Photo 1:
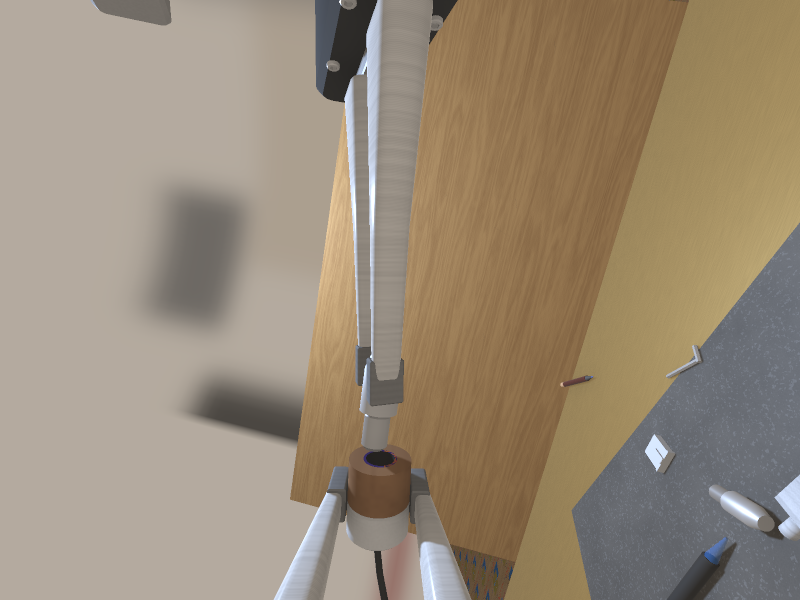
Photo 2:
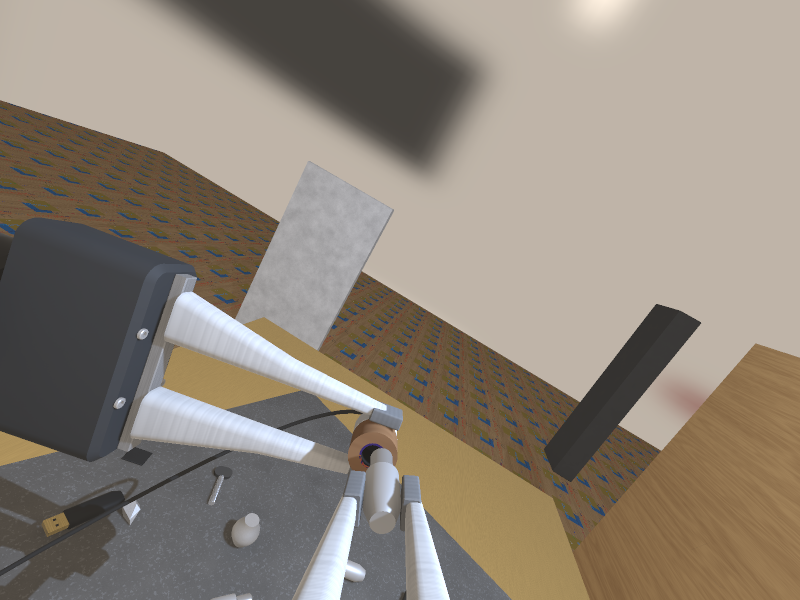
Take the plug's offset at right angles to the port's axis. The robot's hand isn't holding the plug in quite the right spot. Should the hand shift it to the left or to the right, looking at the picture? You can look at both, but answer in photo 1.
It should shift it to the right.
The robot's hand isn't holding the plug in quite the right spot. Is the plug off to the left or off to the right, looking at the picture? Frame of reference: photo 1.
It's off to the left.
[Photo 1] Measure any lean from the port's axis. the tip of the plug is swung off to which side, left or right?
left
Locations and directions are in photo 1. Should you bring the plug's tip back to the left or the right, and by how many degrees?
The right, 5°
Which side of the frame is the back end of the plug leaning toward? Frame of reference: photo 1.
Right
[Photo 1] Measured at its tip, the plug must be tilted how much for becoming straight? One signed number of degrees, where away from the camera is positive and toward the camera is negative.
+5°
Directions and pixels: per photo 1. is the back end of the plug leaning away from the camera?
yes
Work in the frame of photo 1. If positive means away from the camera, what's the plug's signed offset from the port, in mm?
+3.4 mm
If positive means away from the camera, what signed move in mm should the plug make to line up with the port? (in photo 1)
-3.4 mm
